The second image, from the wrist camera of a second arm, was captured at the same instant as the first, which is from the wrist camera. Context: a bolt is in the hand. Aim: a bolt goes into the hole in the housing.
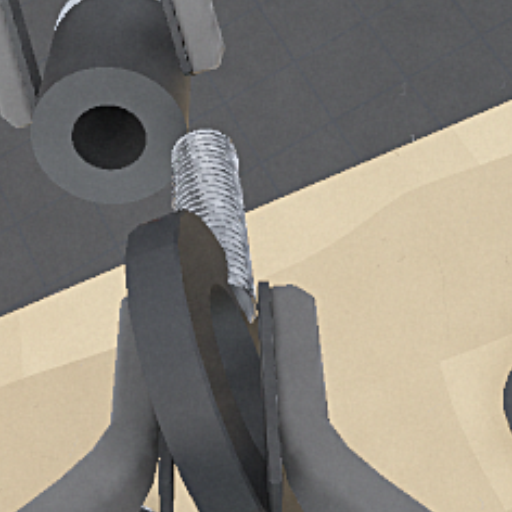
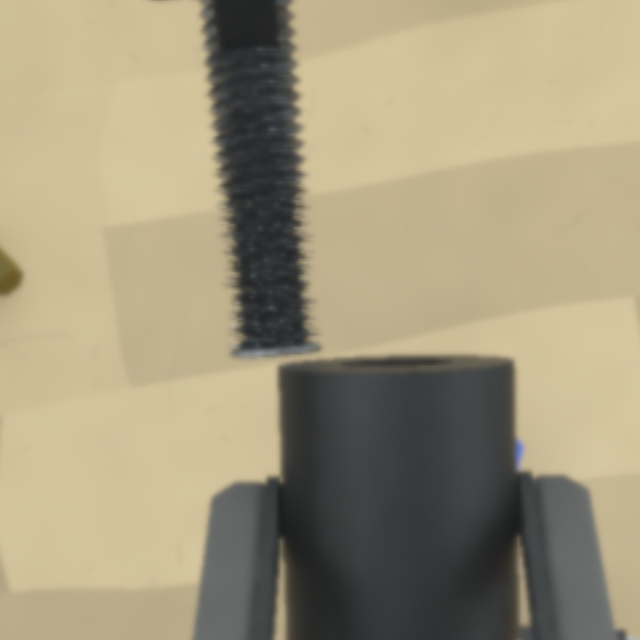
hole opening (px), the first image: (109, 137)
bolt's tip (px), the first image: (203, 156)
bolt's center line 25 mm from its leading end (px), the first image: (214, 283)
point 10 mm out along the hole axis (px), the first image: (102, 183)
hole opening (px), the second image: (395, 362)
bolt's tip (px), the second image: (275, 354)
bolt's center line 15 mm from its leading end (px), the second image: (260, 171)
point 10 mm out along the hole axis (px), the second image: (392, 234)
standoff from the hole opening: 0.1 cm
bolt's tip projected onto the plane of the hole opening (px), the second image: (276, 360)
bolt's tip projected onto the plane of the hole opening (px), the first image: (203, 154)
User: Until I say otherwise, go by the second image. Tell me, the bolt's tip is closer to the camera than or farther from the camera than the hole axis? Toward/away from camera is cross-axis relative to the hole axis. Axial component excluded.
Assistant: farther
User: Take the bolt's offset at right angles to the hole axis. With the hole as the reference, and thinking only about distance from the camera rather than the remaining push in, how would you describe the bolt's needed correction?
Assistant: Closer to the camera
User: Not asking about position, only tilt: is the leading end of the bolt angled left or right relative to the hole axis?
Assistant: right
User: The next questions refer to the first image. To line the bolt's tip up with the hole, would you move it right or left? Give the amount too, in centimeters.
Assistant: 1.1 cm left
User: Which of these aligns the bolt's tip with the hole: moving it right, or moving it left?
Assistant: left
